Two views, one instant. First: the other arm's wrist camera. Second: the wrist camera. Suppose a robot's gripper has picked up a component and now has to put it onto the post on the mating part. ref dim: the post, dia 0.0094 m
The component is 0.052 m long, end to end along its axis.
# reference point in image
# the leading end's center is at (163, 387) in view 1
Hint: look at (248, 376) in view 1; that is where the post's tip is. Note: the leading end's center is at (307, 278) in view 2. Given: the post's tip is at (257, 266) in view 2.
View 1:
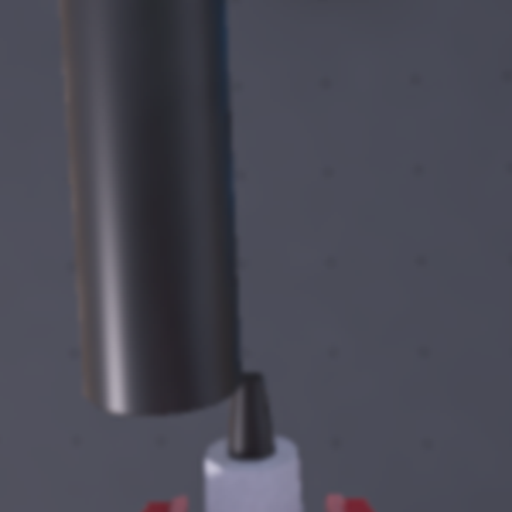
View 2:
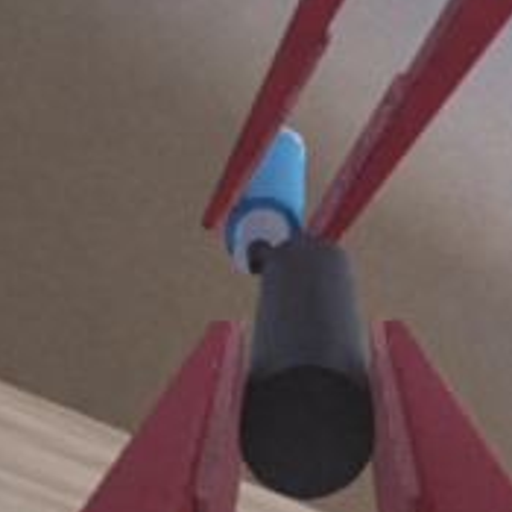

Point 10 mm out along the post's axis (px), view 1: (244, 270)
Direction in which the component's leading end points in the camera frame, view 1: [0.04, 0.99, 0.15]
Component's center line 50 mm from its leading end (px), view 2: (307, 425)
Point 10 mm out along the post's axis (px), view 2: (253, 286)
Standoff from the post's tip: 0.1 mm
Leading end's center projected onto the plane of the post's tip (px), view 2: (307, 277)
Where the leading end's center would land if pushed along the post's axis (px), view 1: (163, 389)

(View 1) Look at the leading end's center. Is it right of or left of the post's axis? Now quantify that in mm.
Left, 7.7 mm

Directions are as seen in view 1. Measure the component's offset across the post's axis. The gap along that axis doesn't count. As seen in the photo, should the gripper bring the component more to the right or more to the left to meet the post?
It should bring it more to the right.

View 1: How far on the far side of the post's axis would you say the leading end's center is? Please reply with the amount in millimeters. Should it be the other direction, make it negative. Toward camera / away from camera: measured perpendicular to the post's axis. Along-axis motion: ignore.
-1.9

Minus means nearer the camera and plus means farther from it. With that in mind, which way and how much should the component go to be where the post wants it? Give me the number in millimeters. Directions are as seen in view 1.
+1.9 mm
